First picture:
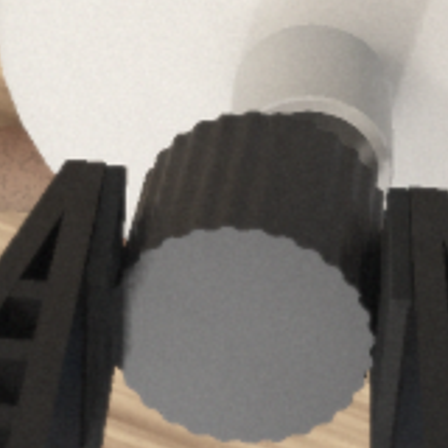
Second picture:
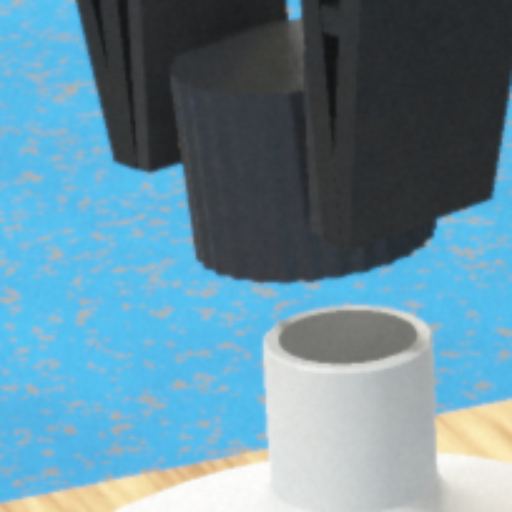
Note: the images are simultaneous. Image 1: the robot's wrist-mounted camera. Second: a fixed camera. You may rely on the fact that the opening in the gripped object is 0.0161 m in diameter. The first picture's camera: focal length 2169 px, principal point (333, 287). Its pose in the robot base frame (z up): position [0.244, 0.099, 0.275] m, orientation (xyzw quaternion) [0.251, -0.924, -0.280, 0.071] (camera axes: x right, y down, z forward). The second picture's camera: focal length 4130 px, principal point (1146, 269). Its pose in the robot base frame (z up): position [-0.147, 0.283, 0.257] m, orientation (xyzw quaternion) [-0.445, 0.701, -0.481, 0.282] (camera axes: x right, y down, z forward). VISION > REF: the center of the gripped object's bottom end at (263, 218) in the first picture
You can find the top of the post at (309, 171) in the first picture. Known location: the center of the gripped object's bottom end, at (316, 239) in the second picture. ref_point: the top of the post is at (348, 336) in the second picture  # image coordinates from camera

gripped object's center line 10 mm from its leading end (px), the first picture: (250, 284)
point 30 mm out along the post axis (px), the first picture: (301, 364)
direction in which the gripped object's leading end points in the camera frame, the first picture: [0.09, -0.58, 0.81]
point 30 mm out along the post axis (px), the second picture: (334, 26)
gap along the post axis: 8.6 mm
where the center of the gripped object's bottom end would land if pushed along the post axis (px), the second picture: (320, 325)
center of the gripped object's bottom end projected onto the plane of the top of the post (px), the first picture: (267, 168)

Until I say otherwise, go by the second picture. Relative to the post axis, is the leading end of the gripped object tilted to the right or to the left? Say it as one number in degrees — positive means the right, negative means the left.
4

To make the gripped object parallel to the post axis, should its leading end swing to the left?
yes

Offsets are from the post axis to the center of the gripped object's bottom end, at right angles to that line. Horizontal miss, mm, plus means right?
-2.5 mm

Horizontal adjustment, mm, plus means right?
2.5 mm

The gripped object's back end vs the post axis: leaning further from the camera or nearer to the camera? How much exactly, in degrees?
2 deg further

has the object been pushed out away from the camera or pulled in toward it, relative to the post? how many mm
pushed out away from the camera, 2.9 mm

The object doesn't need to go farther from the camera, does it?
No, it doesn't.
